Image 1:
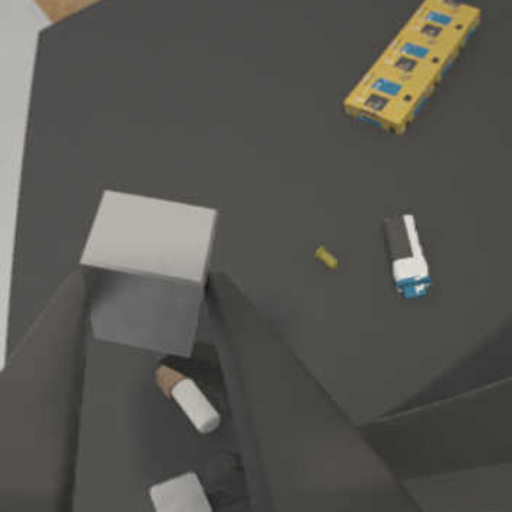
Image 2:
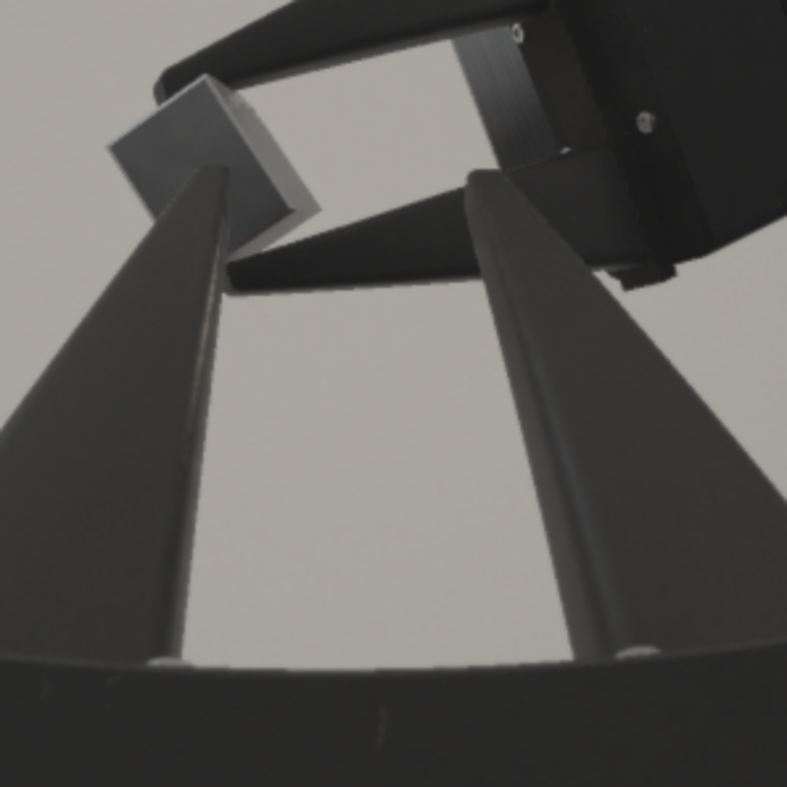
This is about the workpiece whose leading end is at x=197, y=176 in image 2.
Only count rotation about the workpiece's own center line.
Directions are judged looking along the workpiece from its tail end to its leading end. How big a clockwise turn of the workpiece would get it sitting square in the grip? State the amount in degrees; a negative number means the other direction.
-13.7

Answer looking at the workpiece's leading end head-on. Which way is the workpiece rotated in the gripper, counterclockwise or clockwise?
Counterclockwise
